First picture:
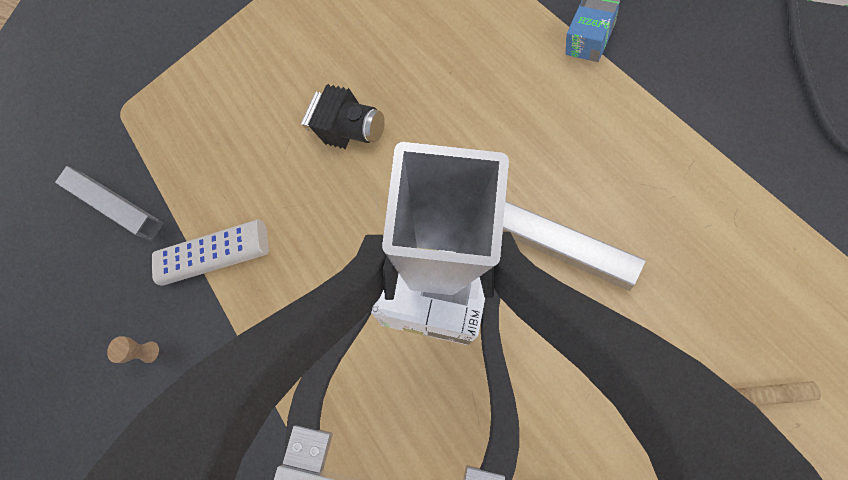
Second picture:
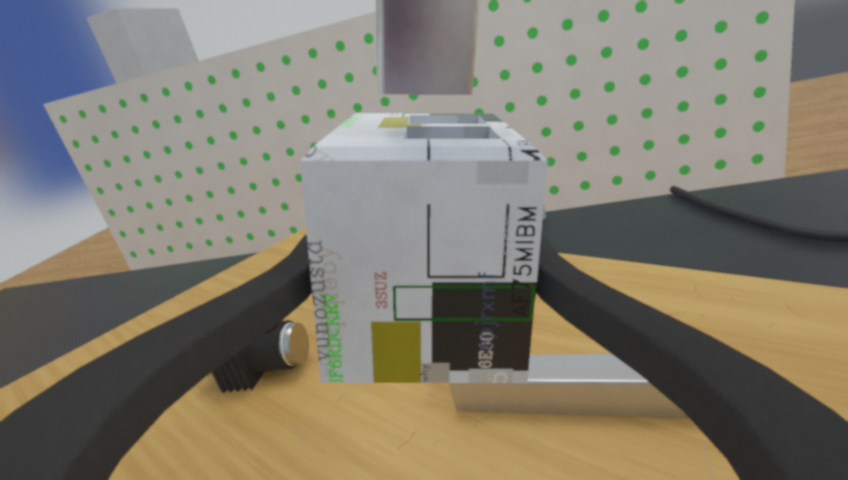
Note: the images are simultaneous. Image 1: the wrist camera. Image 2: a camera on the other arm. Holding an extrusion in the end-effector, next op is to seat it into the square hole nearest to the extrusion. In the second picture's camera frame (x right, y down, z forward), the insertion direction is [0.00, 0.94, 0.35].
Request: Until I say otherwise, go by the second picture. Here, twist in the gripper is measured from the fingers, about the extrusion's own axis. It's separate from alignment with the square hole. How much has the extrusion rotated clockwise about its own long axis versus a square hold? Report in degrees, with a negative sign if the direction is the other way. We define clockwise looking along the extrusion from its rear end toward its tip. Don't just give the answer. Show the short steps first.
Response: Across its tip, its midline runs from (377, 85) to (465, 86)
Square in the fingers, that would run from (377, 86) to (463, 85)
So it's rolled about 8° clockwise
Answer: 8

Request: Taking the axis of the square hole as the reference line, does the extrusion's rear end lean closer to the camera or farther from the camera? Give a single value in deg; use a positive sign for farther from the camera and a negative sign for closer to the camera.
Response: -7

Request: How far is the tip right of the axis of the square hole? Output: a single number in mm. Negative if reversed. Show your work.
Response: Tip at (421, 85), square hole at (450, 131)
Gap along the axis ≈ 10.3 mm
Pushed straight in, it lands at (421, 131)
Its miss has a component of 28.6 px left
Scale that way ≈ 4.28 px/mm
Offset = 28.6 / 4.28 = 6.7 mm
Answer: -6.7

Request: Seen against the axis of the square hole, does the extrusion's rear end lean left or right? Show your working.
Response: Tip at (421, 85)
10 mm back along its center line: (422, 37)
If it were straight, that would be at (421, 37)
The difference has a component of 1.4 px right
At about 4.59 px/mm, that's 1.4 / 4.59 = 0.3 mm
Its rear end leans asin(0.3 / 10) = 2° that way, so its tip points left
Answer: right
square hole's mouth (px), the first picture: (448, 277)
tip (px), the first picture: (434, 269)
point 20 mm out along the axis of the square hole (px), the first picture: (450, 267)
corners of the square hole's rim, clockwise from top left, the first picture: (430, 250), (476, 260), (467, 306), (420, 295)
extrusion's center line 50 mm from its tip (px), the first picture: (436, 254)
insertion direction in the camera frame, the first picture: [0.00, 0.28, 0.96]
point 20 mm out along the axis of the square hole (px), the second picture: (452, 39)
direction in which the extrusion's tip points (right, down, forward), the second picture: [-0.03, 0.88, 0.47]
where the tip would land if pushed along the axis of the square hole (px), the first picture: (433, 274)
